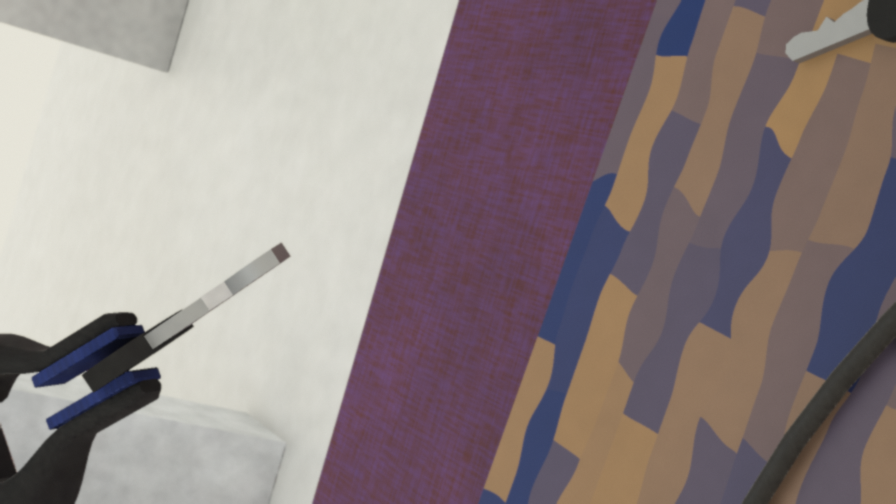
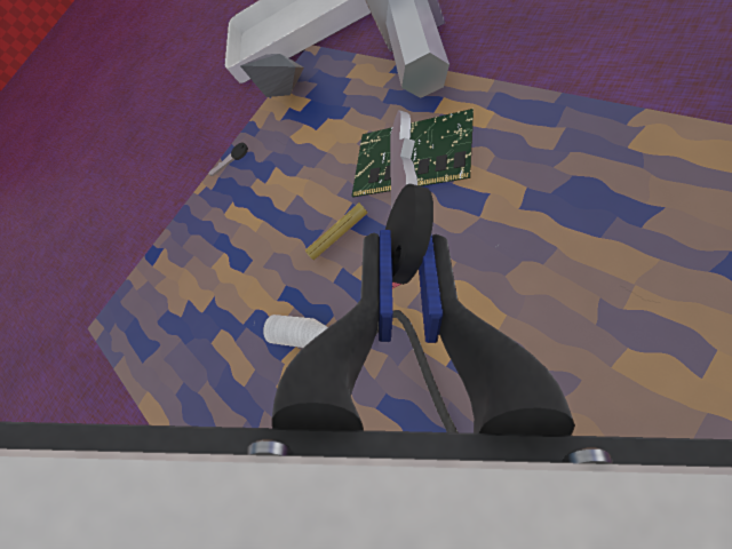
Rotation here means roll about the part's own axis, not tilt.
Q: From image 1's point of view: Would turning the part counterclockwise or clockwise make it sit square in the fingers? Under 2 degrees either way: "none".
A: Clockwise
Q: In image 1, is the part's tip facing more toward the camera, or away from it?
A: Toward
